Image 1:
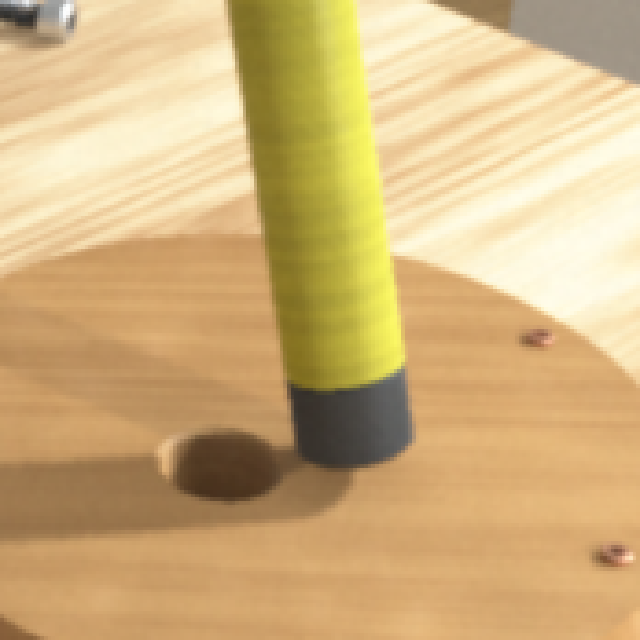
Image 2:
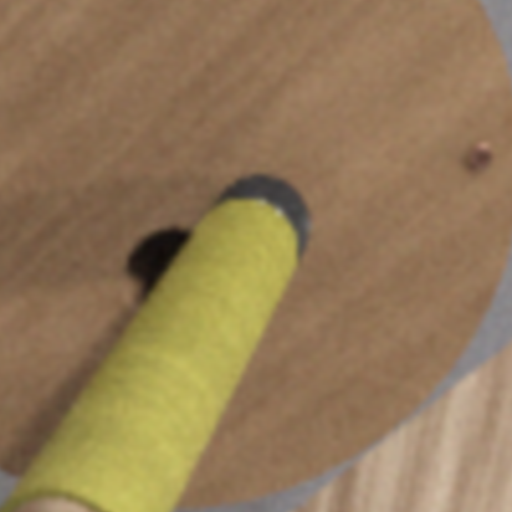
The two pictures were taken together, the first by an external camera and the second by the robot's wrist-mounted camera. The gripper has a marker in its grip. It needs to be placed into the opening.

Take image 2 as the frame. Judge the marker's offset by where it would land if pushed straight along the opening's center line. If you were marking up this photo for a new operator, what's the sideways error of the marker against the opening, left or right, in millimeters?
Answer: Right, 17.8 mm

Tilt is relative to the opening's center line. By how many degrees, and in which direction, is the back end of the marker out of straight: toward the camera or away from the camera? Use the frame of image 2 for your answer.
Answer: 5°, toward the camera

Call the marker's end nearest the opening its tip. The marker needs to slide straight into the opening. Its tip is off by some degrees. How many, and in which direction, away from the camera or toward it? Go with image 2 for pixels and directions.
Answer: 5 degrees, away from the camera.

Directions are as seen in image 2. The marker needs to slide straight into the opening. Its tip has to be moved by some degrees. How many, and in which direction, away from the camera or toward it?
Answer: 5 degrees, toward the camera.

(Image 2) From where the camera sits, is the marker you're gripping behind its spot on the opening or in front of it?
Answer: In front

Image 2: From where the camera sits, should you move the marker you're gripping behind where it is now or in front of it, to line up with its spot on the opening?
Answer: Behind

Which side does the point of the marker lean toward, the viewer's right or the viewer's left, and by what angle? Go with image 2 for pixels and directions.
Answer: The viewer's right, 17°

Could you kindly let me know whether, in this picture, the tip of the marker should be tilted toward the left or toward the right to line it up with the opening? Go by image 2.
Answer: The tip should be tilted toward the left.

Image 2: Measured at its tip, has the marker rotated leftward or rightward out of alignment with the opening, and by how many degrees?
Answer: Rightward, 17°
